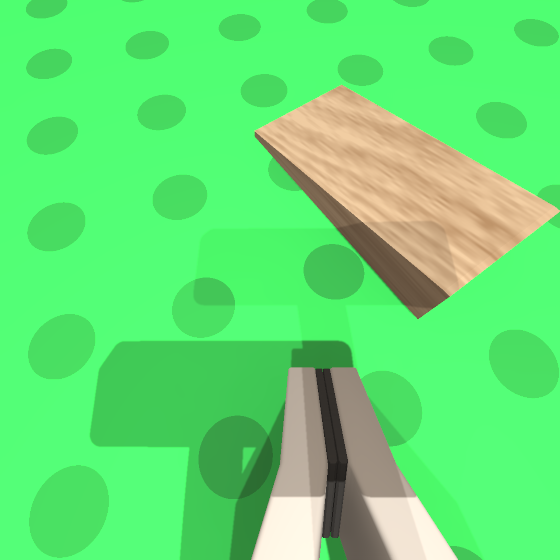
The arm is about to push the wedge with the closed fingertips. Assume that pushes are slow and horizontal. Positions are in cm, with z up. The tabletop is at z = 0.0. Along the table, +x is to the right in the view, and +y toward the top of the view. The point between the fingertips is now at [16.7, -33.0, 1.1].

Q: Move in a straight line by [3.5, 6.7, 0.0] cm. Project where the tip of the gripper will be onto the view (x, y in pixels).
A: [416, 190]

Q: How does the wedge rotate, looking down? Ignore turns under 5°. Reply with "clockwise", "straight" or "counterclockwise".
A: counterclockwise

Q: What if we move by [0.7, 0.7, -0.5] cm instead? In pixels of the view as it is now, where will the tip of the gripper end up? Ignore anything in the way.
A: [342, 376]

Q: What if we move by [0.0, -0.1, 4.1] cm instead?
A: [349, 402]

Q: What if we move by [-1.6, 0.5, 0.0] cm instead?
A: [259, 383]
